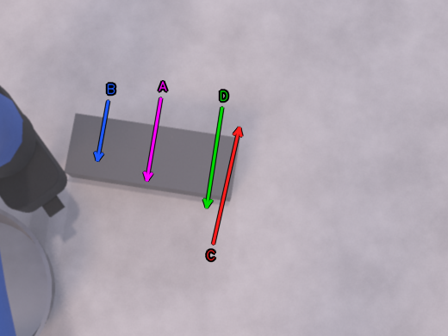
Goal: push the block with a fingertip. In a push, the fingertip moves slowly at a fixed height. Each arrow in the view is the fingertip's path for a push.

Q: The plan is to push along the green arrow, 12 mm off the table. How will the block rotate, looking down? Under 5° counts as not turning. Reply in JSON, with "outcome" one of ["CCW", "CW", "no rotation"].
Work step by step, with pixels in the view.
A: The push goes from (222, 107) to (206, 206).
In the view, it goes mostly down.
The center of mass is at (154, 158).
The push's line passes right of the center of mass.
Pushing down, right of the center of mass, turns it clockwise.
Answer: {"outcome": "CW"}
